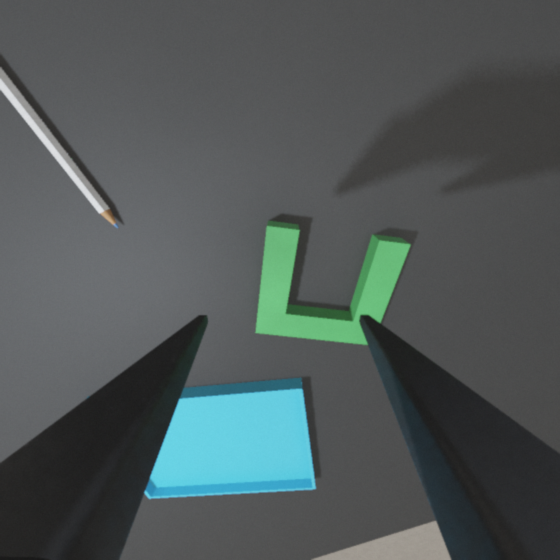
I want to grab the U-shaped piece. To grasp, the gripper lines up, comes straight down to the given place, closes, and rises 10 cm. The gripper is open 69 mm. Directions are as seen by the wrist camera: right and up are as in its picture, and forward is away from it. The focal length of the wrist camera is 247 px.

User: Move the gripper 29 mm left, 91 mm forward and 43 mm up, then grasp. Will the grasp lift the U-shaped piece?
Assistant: No.

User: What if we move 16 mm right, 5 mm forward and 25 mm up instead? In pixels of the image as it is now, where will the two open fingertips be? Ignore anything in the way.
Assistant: (244, 263) and (389, 262)

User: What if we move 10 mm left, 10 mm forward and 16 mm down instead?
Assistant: (192, 347) and (331, 347)

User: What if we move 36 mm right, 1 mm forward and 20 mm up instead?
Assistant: (285, 274) and (436, 273)

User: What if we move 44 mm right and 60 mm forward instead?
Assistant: (296, 305) and (395, 304)
